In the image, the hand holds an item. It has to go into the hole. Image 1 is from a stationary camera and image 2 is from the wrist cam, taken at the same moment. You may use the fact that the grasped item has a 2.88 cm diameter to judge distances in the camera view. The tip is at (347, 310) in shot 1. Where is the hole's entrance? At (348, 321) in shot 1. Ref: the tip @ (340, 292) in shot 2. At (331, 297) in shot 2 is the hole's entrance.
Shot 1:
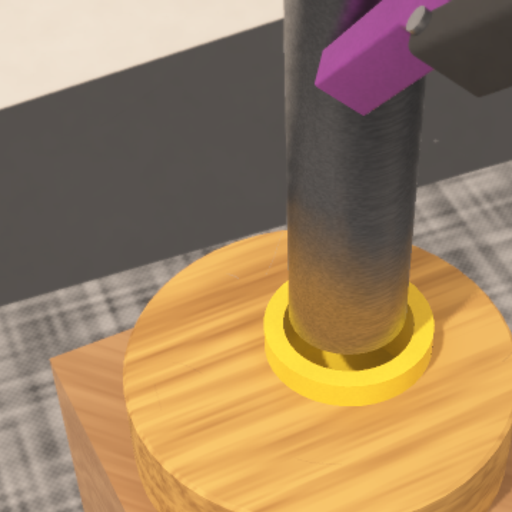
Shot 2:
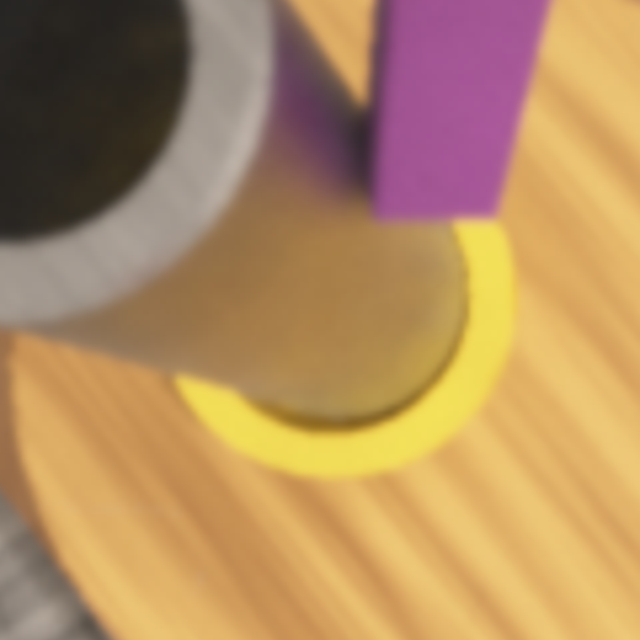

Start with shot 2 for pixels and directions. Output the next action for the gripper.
Shift the item 2 mm left. Then push it straight in.
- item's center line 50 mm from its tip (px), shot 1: (352, 152)
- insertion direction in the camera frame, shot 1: [0.07, 0.67, 0.74]
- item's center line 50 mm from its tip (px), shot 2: (262, 237)
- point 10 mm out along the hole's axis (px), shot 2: (318, 288)
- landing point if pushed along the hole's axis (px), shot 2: (347, 297)
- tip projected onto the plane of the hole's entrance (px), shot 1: (346, 327)
